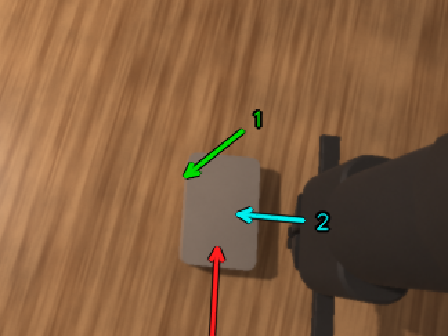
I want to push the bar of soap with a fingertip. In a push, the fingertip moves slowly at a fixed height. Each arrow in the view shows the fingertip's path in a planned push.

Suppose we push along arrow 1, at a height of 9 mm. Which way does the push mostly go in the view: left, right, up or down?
left

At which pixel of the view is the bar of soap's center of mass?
(218, 211)

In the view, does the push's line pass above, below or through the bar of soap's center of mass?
Above it

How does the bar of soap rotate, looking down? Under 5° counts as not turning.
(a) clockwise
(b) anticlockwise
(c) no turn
b
